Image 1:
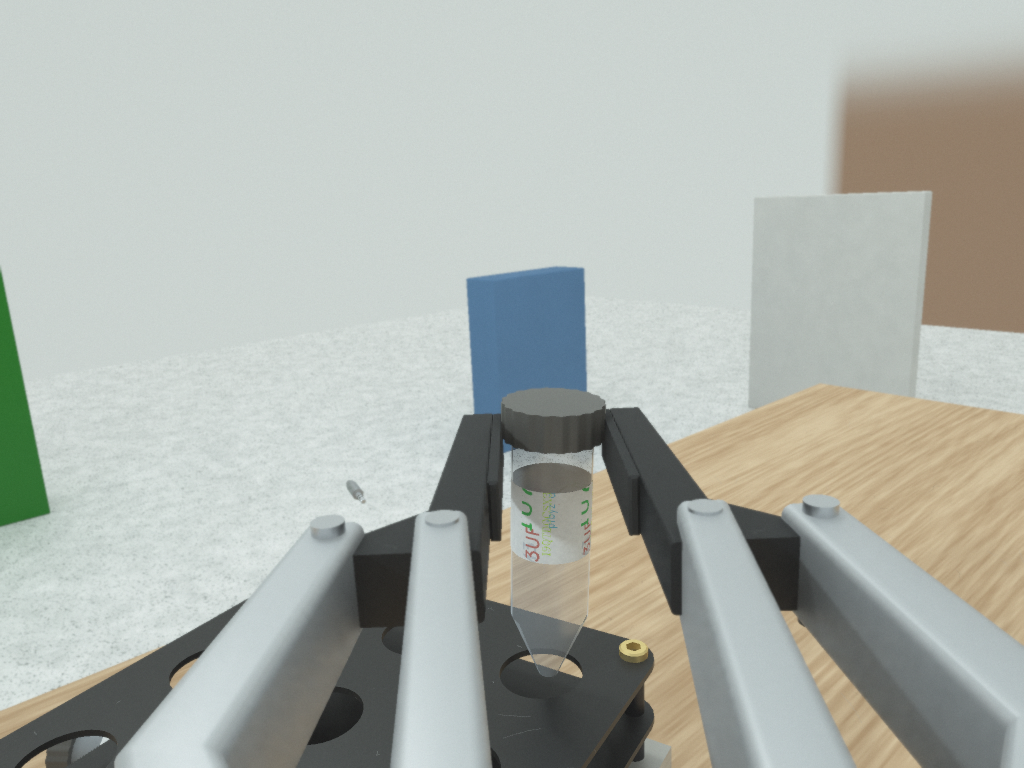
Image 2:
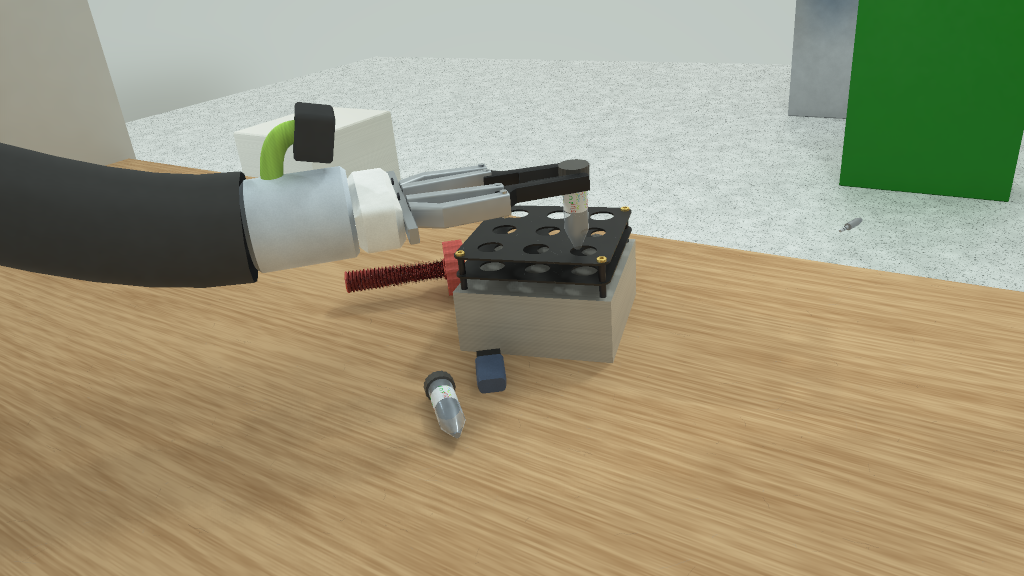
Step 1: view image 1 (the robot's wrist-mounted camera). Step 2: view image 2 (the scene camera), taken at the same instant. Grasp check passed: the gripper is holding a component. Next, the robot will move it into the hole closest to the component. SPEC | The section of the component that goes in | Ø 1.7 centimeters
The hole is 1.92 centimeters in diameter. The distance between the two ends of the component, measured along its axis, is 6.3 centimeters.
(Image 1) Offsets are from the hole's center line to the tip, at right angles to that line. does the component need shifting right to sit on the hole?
no
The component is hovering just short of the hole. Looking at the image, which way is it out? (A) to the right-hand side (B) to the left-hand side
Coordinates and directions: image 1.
A
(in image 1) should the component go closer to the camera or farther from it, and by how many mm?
farther from the camera, 4.6 mm
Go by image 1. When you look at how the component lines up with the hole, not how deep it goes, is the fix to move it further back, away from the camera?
Yes
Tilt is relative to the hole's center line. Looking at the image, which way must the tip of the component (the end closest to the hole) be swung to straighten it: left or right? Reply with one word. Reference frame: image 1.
right
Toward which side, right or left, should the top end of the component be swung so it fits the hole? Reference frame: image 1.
left
